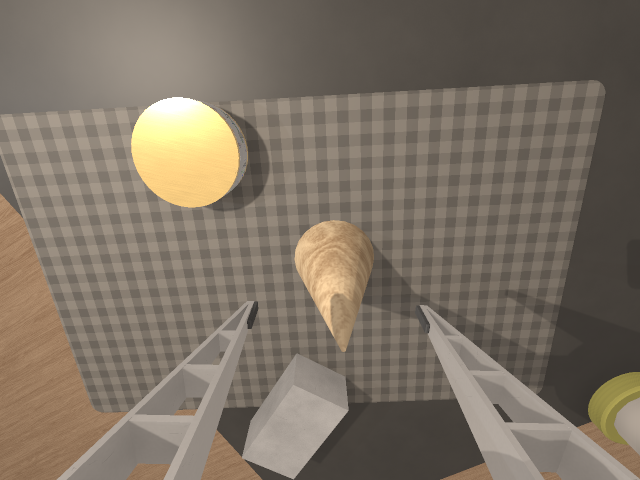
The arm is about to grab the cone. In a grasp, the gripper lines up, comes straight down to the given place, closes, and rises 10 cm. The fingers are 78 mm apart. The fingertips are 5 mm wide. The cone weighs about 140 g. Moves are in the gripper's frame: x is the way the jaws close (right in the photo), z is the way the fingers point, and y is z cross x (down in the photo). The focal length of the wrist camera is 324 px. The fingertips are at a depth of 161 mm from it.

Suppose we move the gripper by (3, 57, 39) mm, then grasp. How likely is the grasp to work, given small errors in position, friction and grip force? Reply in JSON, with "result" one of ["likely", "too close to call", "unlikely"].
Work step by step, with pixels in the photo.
Open fingertips: (276, 350) and (393, 352)
Their height above the table: 120 mm
Way in: clear.
Between the pads: nothing. They close 8 mm to the side of it.
Answer: {"result": "unlikely"}
